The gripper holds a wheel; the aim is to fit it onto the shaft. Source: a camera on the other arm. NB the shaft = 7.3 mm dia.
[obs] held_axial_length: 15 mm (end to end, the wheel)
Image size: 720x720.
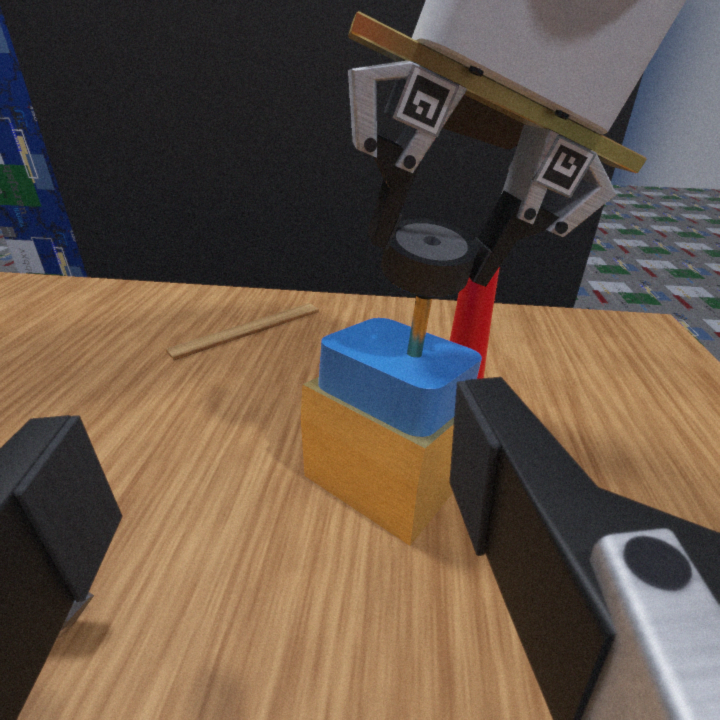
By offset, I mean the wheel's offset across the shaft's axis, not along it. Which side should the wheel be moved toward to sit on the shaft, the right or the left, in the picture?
right

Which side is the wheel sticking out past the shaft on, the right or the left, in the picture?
left

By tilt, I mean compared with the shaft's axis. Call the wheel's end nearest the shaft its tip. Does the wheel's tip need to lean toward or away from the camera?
It needs to lean toward the camera.

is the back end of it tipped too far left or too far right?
right
